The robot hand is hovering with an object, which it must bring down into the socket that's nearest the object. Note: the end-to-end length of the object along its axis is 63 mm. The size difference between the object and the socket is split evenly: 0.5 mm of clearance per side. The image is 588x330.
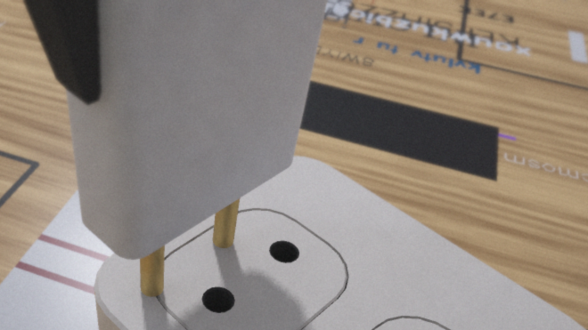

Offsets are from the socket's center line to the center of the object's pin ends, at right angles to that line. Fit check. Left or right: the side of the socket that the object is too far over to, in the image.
Left

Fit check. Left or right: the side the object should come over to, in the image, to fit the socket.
Right
